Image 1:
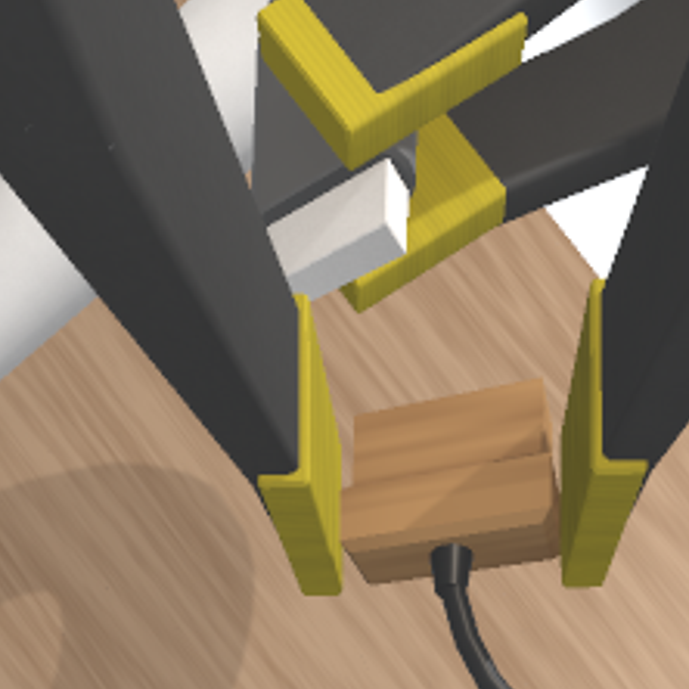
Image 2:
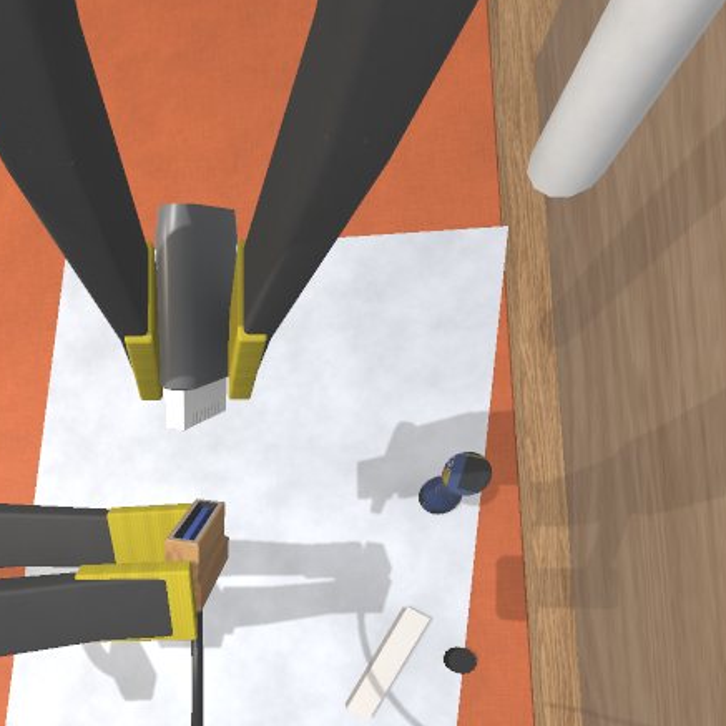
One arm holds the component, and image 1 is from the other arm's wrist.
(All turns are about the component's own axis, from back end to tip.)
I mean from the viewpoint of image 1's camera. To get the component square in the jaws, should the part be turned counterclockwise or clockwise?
clockwise
